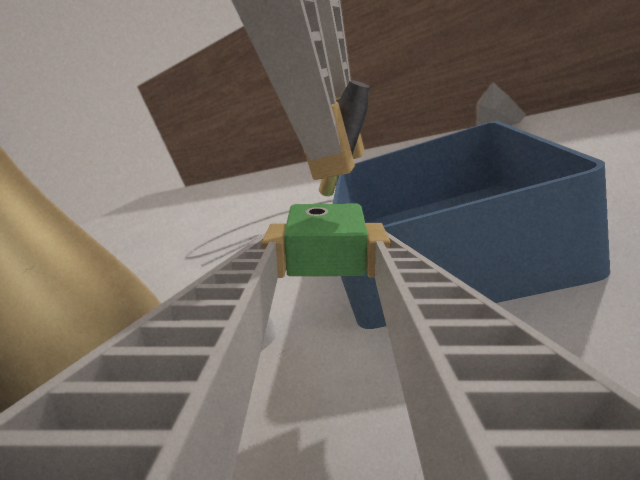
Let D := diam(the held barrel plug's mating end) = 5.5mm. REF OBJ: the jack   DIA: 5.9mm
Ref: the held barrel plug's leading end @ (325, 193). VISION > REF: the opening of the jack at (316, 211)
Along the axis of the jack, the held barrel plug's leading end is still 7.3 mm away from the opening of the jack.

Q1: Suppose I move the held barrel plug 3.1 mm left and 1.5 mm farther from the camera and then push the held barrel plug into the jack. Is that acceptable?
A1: Not yet. Tilt the held barrel plug's tail end 16° left and 7° farther from the camera, pivoting on its tip. Then make that move, and push it straight in.
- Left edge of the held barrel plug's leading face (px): (320, 192)
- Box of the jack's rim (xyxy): [308, 208, 324, 214]
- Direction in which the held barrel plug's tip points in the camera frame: [-0.26, 0.80, 0.53]
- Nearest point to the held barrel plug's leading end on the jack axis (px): (316, 192)
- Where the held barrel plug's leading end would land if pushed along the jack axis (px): (325, 213)
